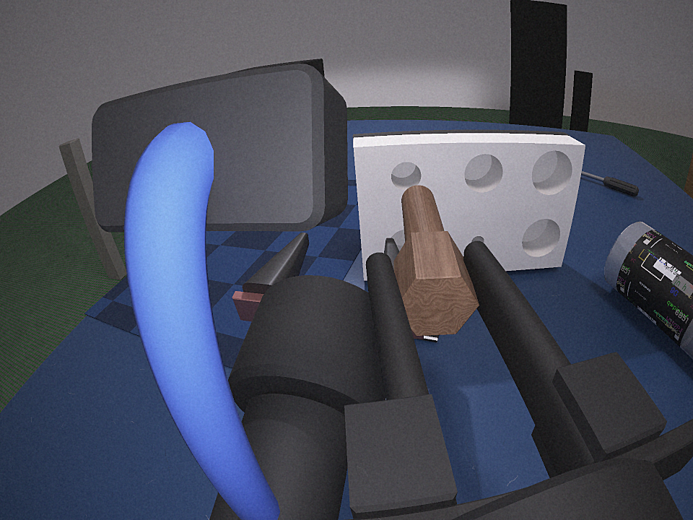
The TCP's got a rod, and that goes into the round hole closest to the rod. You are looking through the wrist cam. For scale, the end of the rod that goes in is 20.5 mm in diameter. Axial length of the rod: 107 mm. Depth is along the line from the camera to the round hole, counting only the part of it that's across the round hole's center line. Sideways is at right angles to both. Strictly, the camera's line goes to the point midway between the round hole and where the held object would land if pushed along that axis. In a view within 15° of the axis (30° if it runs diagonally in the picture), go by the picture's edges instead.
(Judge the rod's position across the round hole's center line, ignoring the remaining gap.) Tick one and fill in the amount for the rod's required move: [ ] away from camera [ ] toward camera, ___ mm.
Toward camera, 5.3 mm
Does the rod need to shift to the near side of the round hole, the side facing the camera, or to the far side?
near
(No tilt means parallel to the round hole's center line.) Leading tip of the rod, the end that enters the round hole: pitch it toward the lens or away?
Toward the lens
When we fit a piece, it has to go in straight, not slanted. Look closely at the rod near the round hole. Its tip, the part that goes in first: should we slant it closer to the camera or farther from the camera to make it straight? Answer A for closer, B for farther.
A
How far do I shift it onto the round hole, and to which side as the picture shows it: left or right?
1.7 mm to the left
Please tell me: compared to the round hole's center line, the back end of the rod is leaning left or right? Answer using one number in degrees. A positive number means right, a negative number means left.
-3
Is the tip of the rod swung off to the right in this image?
Yes.
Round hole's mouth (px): (406, 176)
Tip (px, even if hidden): (417, 200)
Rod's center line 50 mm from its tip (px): (425, 237)
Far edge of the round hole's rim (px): (411, 189)
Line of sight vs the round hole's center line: 21 deg
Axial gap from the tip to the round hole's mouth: 31.3 mm
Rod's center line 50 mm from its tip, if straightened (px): (432, 240)
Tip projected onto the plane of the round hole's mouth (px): (411, 182)
